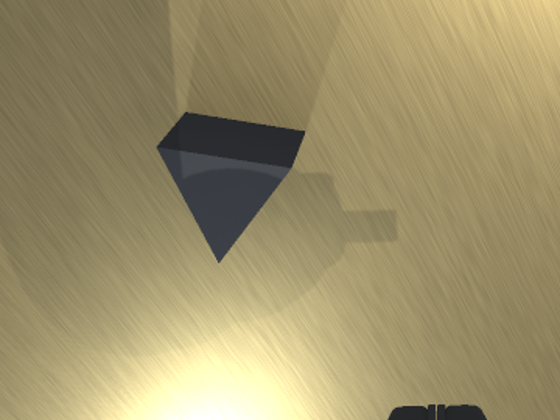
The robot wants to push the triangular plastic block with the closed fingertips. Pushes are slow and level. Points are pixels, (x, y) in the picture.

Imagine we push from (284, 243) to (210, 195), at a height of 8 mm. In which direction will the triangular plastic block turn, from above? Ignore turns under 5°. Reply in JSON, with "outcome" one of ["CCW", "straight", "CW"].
{"outcome": "CW"}
